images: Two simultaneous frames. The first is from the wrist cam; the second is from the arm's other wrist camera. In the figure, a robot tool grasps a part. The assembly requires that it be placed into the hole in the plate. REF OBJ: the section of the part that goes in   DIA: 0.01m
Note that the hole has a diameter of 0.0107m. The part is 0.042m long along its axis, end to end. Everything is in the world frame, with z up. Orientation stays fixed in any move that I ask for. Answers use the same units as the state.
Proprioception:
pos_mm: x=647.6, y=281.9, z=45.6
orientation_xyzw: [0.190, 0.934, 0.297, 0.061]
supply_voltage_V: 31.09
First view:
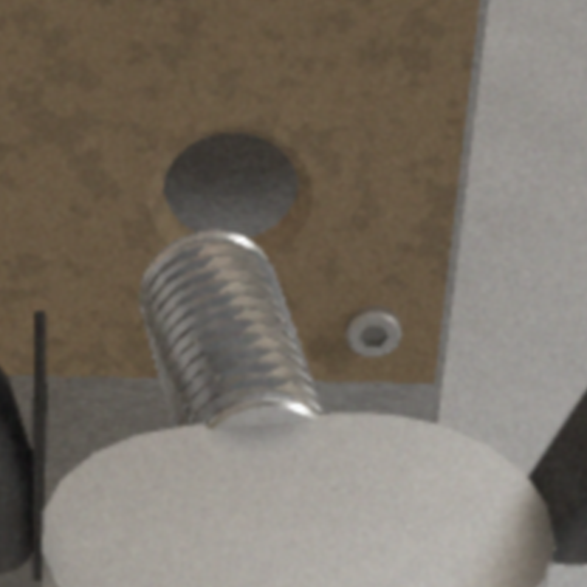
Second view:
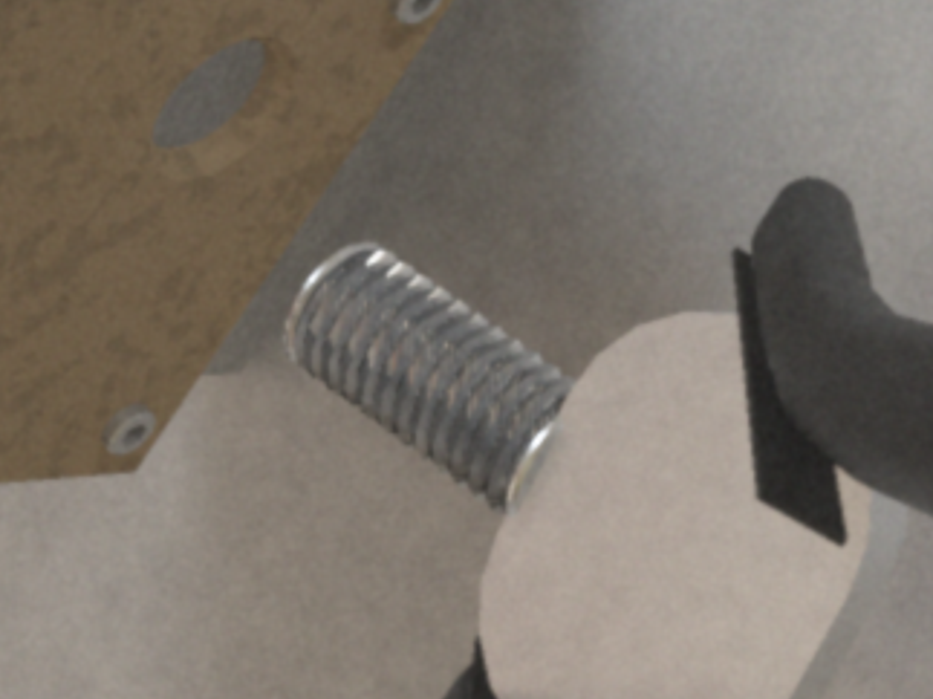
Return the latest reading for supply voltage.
31.09 V

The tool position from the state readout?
x=647.6, y=281.9, z=45.6
